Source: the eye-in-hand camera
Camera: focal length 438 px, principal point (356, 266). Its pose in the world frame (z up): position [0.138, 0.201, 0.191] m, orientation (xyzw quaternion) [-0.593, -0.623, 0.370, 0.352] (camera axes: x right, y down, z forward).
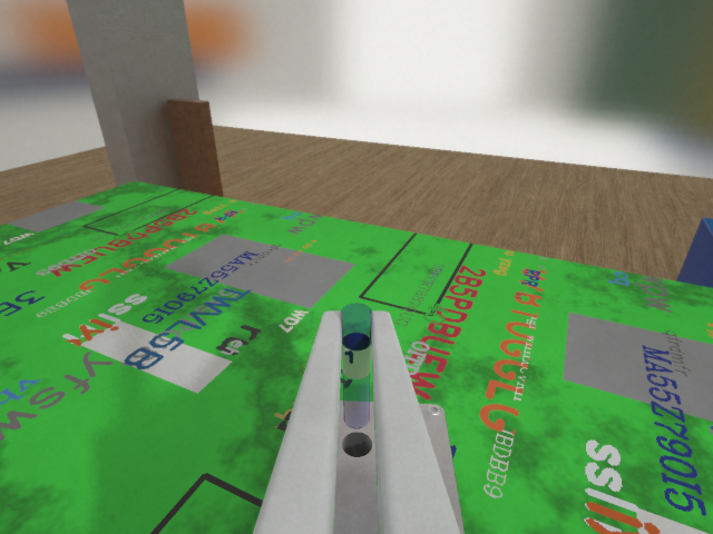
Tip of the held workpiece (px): (356, 419)
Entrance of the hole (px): (357, 444)
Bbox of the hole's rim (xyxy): [342, 432, 372, 457]
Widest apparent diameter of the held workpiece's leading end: 23 px
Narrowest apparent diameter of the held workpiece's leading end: 18 px
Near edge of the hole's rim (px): (357, 457)
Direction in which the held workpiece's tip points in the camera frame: [0.00, 0.88, 0.48]

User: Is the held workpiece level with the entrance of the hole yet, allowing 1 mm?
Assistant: No
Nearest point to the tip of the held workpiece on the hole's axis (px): (357, 407)
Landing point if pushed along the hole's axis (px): (356, 457)
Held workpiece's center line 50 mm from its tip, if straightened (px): (356, 315)

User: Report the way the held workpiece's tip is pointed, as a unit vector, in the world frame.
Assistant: [0.00, 0.00, -1.00]

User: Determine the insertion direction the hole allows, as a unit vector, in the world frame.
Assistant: [0.00, 0.00, -1.00]

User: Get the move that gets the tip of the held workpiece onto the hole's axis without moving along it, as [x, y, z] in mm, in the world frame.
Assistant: [-6.5, 0.0, 0.0]

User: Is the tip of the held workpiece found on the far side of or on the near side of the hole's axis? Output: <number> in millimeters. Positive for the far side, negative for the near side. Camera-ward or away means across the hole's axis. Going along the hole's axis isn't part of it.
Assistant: -6.5

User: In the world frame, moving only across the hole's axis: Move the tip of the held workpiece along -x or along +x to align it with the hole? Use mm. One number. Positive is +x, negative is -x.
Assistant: -6.5
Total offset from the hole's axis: 6.5 mm
